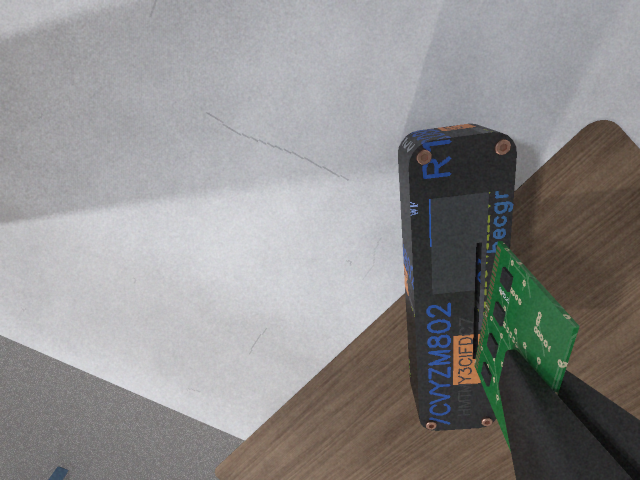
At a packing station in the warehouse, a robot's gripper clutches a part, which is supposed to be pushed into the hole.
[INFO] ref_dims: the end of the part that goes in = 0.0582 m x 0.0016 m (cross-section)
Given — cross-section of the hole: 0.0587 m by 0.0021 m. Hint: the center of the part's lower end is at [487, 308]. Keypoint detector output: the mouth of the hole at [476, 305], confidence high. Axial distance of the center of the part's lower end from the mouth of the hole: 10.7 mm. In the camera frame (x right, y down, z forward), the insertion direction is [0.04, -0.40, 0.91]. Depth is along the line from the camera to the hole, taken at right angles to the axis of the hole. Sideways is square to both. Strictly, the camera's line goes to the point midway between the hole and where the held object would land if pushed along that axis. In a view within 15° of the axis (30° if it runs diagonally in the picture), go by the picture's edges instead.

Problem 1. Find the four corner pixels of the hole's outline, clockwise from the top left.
[476, 243], [481, 243], [477, 357], [472, 358]

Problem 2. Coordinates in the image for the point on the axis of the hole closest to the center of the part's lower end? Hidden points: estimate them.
[486, 320]

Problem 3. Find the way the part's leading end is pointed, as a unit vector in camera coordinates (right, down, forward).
[0.08, -0.41, 0.91]

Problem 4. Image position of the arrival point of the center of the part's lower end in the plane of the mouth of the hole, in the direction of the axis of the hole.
[477, 293]

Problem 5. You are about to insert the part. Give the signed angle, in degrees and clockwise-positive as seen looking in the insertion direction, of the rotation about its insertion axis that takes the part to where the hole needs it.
-7°

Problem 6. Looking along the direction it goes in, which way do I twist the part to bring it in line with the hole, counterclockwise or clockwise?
Twist it 7° counterclockwise.

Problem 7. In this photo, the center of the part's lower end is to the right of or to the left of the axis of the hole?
Right

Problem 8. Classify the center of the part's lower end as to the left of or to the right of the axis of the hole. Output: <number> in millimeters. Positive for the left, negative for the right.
-2.7

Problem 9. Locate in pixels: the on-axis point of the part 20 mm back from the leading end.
[506, 341]

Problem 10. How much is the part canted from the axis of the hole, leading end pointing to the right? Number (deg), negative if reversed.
+2

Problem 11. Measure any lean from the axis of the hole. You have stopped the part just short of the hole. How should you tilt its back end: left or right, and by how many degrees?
Right, 2°

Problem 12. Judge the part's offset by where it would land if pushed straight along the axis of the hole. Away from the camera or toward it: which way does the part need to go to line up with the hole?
away

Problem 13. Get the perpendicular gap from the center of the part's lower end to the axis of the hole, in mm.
5.7 mm
